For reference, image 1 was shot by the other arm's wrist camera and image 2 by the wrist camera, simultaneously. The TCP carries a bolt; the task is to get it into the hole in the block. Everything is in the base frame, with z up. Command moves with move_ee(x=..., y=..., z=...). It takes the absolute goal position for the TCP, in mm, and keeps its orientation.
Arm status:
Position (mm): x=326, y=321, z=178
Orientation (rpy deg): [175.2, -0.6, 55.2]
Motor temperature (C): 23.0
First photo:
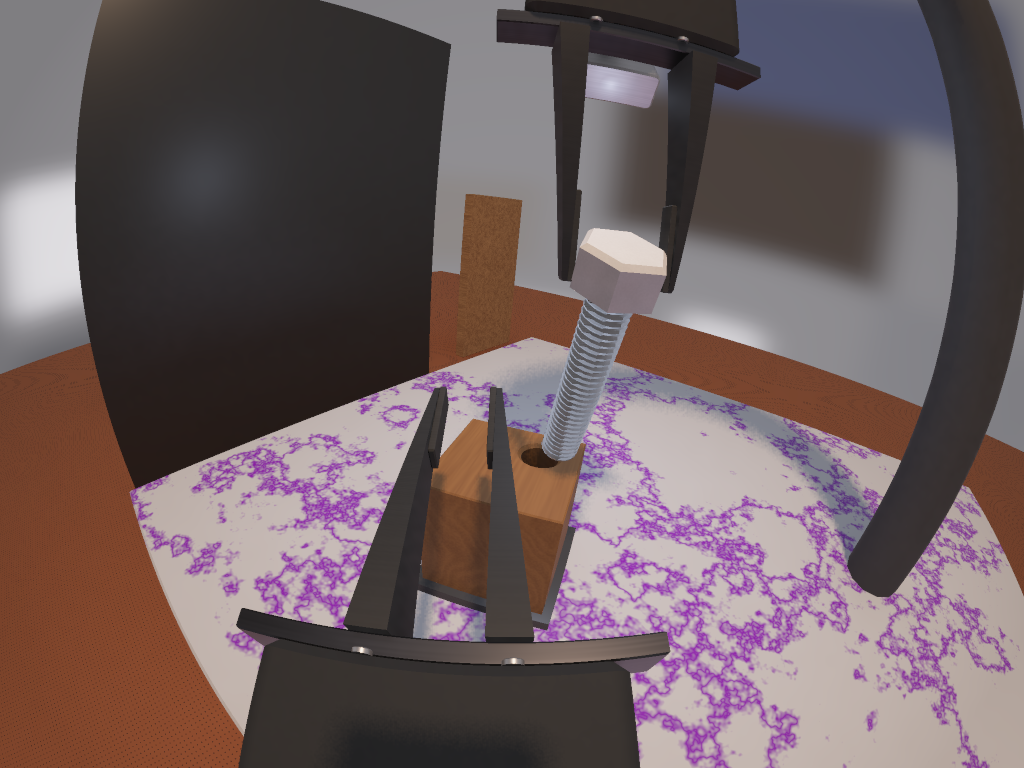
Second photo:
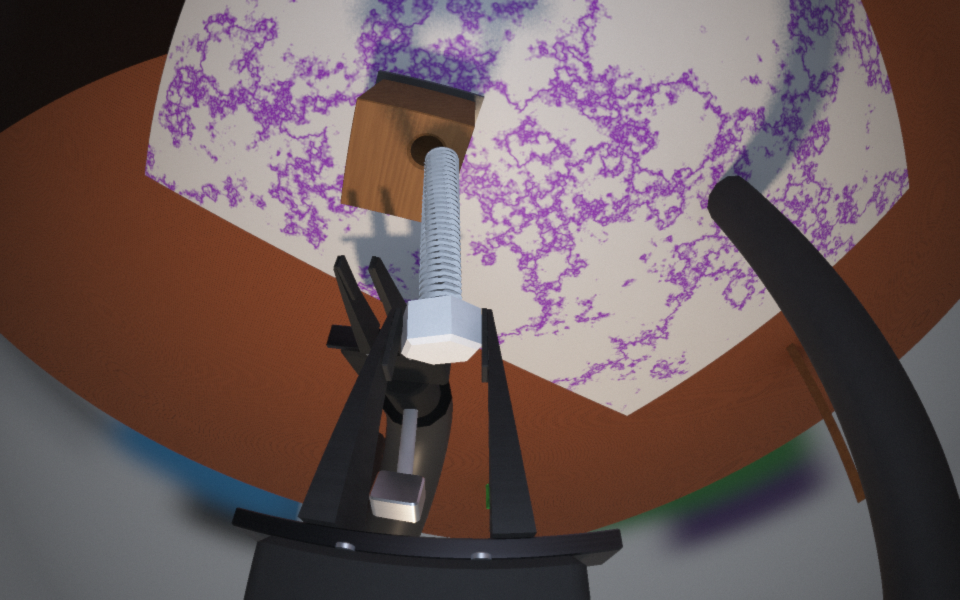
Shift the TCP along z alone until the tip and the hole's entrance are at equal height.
move_ee(x=326, y=321, z=171)
